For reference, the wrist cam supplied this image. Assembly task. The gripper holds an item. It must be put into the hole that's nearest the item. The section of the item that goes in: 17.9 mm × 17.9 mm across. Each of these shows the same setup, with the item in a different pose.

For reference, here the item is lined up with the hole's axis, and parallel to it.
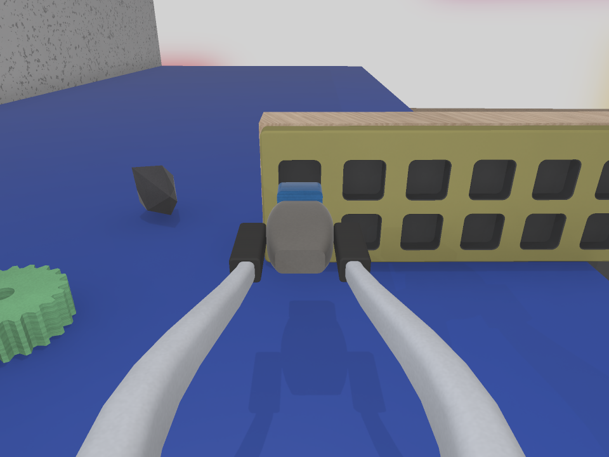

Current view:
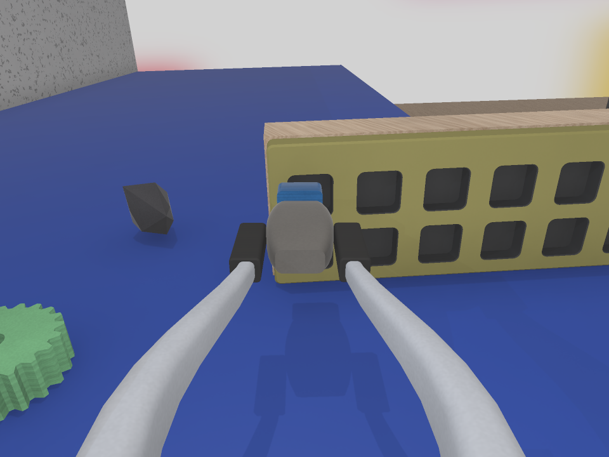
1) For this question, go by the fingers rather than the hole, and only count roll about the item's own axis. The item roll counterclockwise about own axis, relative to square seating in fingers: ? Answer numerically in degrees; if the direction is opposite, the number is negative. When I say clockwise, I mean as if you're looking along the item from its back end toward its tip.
0
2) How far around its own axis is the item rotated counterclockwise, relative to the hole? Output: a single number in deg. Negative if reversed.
-1
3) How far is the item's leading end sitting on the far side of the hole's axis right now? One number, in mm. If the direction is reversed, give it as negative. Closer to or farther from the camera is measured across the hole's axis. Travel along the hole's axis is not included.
-2.6
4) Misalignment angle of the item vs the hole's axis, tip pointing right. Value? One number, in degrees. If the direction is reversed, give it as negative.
3
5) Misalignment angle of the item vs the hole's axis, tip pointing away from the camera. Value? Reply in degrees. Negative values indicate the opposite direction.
1
